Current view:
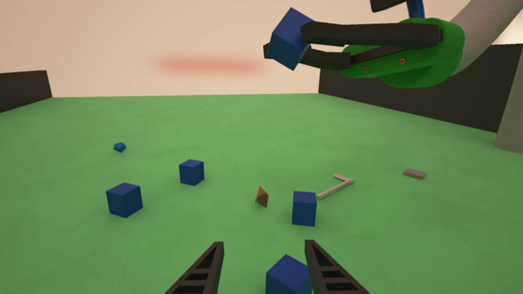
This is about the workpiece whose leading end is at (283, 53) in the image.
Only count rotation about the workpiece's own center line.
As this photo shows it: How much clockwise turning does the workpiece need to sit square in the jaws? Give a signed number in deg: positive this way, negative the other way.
+32
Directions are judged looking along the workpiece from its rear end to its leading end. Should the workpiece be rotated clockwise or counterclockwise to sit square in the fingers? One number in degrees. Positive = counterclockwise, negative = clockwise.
+32
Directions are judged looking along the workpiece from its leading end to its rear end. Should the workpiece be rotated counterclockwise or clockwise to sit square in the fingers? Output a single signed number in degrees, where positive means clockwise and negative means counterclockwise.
+32
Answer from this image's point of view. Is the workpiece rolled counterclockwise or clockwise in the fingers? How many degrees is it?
Counterclockwise, 32°
